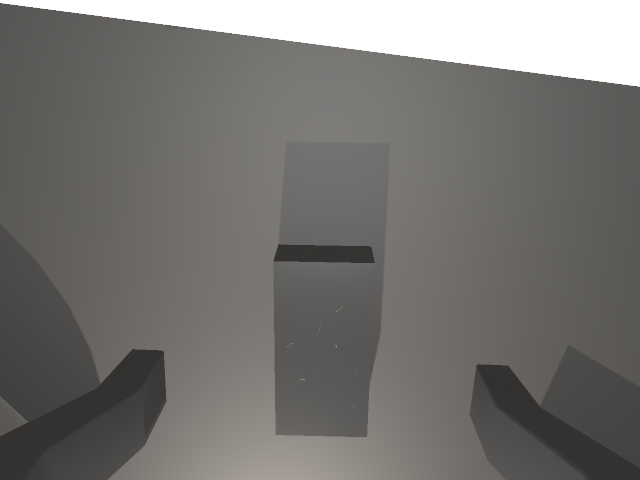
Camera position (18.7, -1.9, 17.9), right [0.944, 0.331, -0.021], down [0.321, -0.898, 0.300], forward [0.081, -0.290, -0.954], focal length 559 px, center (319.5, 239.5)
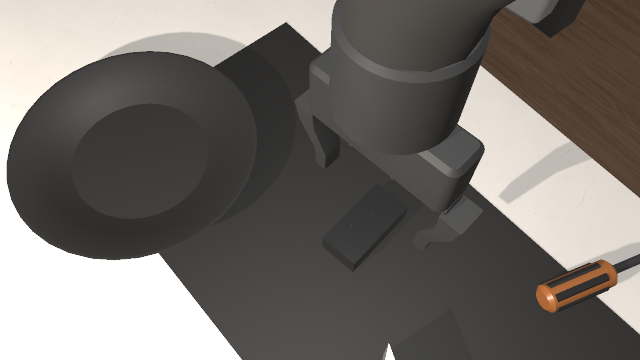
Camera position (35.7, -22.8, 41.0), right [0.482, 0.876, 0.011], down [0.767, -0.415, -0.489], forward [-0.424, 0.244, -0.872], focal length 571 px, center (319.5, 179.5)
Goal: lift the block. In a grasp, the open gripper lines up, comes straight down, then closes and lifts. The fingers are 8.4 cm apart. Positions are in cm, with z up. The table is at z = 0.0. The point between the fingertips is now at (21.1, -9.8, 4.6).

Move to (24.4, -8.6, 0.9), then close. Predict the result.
A finger hits the block on the way in.
